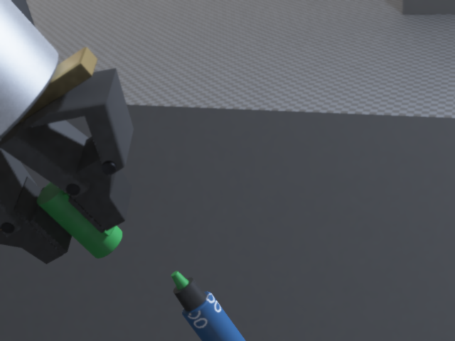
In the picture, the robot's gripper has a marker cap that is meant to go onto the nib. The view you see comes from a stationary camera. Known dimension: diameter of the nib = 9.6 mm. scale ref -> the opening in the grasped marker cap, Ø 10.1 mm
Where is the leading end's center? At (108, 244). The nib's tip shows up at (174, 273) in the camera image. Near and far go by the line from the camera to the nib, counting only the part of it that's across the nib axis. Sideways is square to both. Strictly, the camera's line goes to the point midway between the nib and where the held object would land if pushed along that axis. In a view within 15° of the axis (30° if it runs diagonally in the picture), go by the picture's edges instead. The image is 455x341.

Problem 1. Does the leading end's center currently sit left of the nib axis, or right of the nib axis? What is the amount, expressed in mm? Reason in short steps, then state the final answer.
Leading end at (108, 244), nib at (174, 273)
Gap along the axis ≈ 20.4 mm
Pushed straight on, it lands at (140, 286)
Its miss has a component of 35.0 px left
Scale that way ≈ 2.75 px/mm
Offset = 35.0 / 2.75 = 12.7 mm
Answer: Left, 12.7 mm
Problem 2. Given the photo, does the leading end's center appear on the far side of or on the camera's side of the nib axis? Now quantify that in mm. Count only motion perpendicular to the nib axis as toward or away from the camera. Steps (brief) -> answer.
Leading end at (108, 244), nib at (174, 273)
Gap along the axis ≈ 20.4 mm
Pushed straight on, it lands at (140, 286)
Its miss has a component of 10.5 px away from the camera
Scale that way ≈ 0.88 px/mm
Offset = 10.5 / 0.88 = 11.9 mm
Answer: Far side, 11.9 mm
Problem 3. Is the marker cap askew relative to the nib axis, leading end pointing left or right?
Right
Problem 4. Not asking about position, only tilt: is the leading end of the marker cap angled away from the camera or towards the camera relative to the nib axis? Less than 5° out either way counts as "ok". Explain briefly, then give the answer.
If it were straight, the marker cap would be seen about 76° from end-on
It's seen about 64° from end-on
Its rear end leans 76 - 64 = 12° towards the camera, so its leading end points away from the camera
Answer: Away
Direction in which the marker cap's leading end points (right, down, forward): [0.56, 0.67, 0.48]
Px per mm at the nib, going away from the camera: 0.9
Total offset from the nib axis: 17.5 mm
